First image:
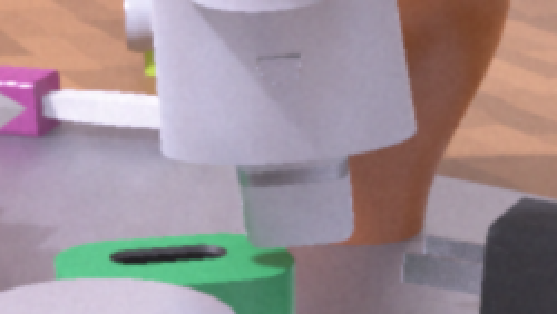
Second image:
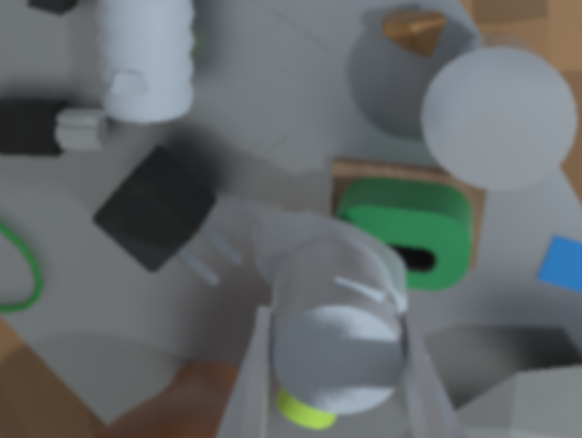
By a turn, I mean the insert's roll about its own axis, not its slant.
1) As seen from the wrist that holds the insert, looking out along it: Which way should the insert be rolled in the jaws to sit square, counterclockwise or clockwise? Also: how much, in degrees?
18 degrees counterclockwise
